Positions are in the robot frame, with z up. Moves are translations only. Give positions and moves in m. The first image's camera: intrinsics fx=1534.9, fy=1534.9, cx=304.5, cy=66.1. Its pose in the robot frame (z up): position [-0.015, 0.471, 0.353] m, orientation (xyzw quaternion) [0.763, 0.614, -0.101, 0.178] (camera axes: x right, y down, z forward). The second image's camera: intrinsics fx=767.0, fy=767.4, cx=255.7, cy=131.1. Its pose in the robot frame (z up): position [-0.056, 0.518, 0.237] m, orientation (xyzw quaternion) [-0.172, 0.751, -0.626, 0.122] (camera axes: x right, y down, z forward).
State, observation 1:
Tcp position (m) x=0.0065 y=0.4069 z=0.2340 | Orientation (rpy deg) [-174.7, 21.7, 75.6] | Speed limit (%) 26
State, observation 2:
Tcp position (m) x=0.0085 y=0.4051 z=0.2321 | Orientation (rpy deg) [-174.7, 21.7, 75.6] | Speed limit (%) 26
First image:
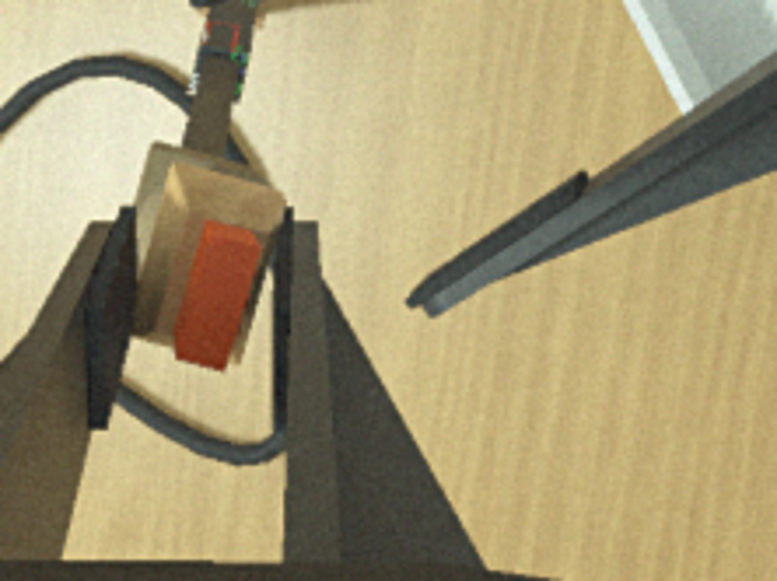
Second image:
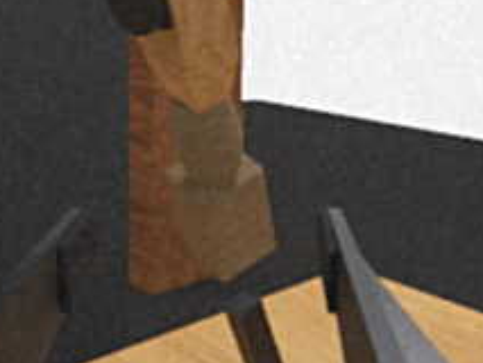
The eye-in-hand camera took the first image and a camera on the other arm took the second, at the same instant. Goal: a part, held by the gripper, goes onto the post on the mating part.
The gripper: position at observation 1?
x=0.0065 y=0.4069 z=0.2340
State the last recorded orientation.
[-174.7, 21.7, 75.6]
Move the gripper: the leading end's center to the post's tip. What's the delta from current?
x=0.0006 y=-0.0077 z=-0.0158
